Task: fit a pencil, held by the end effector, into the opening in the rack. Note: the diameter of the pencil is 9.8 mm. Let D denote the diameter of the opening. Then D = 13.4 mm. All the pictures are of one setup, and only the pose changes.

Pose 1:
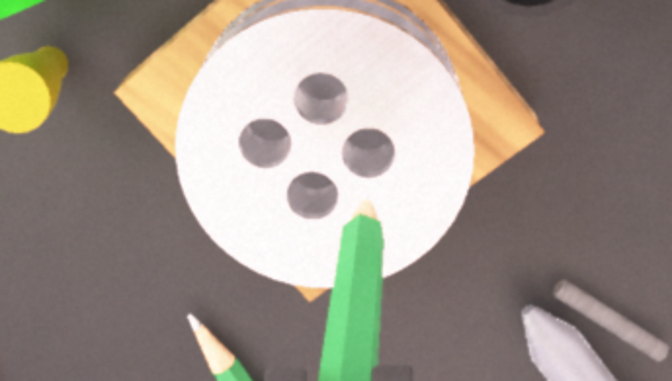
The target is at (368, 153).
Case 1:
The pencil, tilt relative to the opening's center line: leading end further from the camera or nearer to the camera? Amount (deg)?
0°
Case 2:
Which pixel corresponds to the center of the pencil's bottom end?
(367, 194)
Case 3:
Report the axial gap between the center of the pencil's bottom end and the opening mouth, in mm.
14.0

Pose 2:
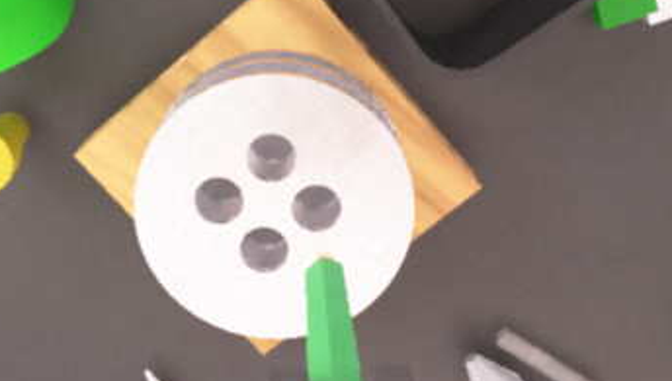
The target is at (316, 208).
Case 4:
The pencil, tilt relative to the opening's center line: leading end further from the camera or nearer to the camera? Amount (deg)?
5° further
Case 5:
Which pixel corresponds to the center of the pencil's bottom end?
(322, 248)
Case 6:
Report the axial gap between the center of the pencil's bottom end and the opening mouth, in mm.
24.3

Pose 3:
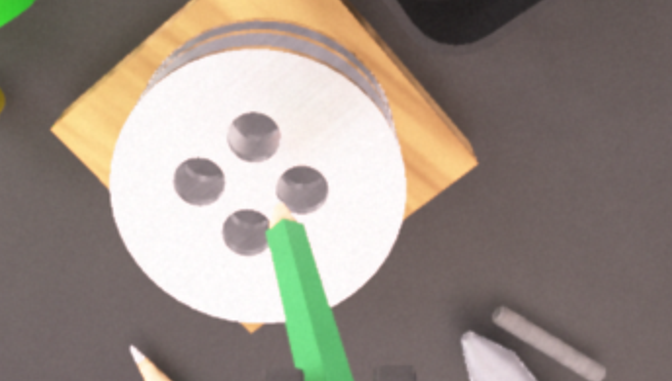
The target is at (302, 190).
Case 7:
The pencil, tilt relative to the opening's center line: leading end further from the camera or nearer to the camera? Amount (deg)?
1° further
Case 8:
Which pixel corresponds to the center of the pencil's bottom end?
(276, 200)
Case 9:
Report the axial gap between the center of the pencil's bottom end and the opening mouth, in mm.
12.7

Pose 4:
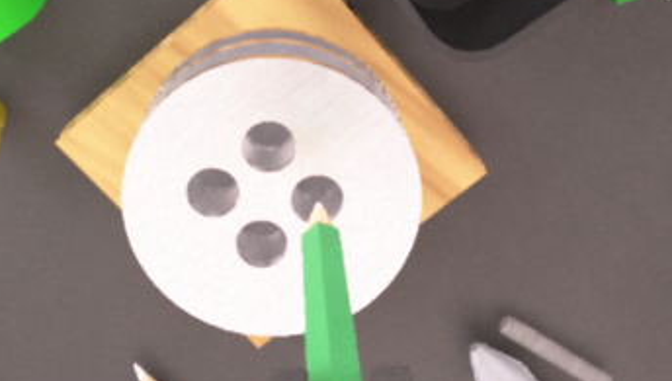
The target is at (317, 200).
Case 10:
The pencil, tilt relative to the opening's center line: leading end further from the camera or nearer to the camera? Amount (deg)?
0°
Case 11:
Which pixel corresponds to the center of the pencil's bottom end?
(318, 204)
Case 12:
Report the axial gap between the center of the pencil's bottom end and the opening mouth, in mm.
9.1

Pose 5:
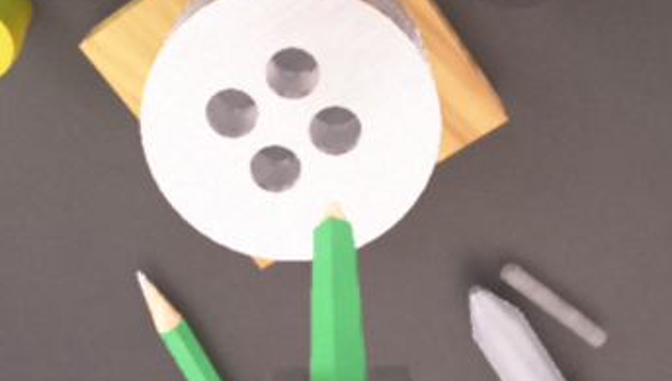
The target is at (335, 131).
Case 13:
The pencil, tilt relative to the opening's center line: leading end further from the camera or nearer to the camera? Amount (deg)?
3° further
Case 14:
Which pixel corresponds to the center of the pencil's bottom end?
(333, 197)
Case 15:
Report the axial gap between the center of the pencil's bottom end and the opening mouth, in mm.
14.9

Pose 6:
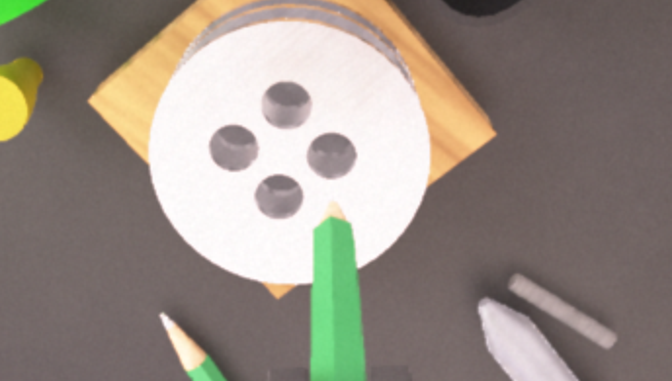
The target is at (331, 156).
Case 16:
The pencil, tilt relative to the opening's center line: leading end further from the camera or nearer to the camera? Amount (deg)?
0°
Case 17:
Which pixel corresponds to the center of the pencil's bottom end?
(333, 197)
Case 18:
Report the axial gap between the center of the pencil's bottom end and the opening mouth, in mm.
27.3

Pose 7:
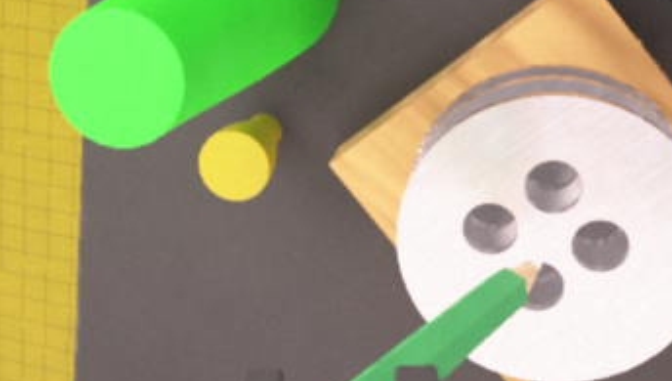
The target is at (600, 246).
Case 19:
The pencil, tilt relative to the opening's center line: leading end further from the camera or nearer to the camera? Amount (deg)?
9° further
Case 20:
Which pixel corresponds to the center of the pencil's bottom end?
(539, 262)
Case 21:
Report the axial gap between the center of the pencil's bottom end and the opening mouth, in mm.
13.0

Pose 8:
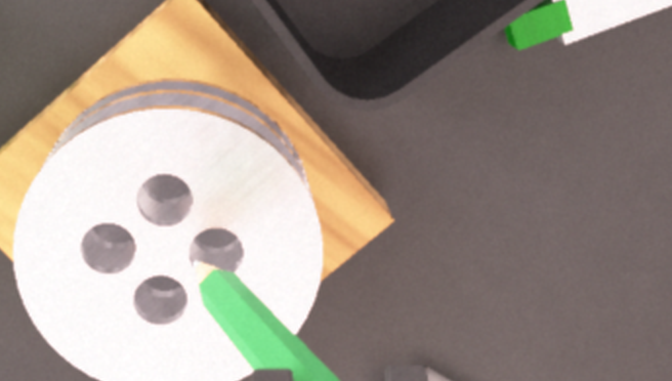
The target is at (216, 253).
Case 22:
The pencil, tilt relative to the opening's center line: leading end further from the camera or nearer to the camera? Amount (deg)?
7° further
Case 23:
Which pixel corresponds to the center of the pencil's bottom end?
(196, 263)
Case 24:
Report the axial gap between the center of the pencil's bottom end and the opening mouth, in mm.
4.7
